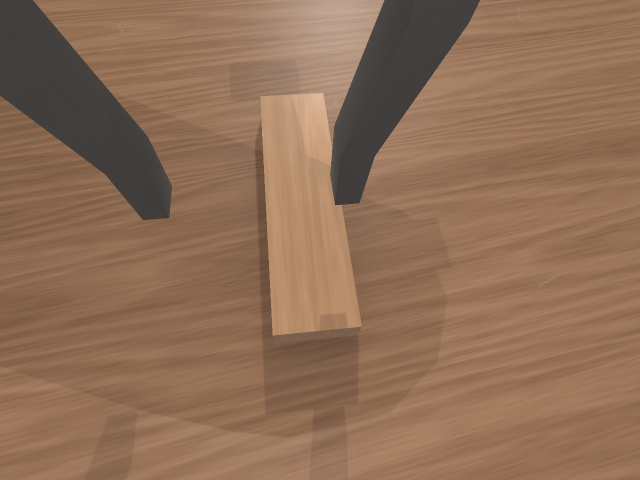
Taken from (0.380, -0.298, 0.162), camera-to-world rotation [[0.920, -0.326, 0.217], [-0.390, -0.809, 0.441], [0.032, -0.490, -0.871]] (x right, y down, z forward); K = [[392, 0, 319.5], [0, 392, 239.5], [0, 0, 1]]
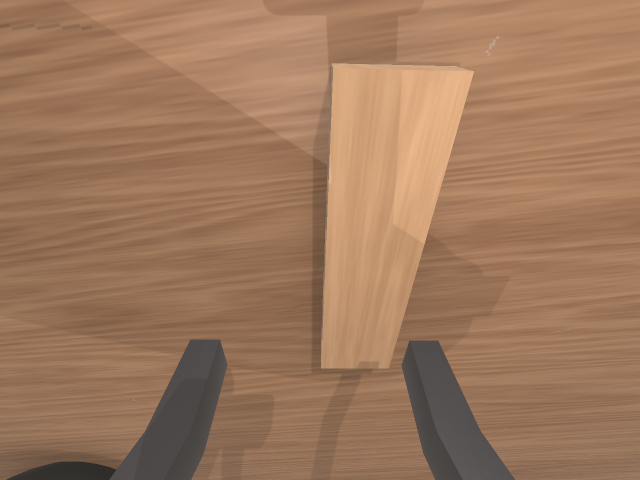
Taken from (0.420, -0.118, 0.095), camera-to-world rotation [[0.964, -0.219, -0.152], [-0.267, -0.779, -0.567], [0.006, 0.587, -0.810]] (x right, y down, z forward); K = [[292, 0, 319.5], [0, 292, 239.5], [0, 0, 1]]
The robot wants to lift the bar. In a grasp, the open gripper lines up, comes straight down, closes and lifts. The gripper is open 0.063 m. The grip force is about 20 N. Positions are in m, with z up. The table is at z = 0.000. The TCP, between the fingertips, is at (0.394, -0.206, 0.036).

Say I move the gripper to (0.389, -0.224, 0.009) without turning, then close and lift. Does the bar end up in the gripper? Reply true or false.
false

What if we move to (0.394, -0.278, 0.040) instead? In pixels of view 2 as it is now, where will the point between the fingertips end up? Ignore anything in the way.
(356, 446)

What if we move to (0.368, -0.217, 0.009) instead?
(266, 323)

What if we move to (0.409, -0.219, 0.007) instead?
(355, 306)

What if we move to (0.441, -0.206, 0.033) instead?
(450, 323)
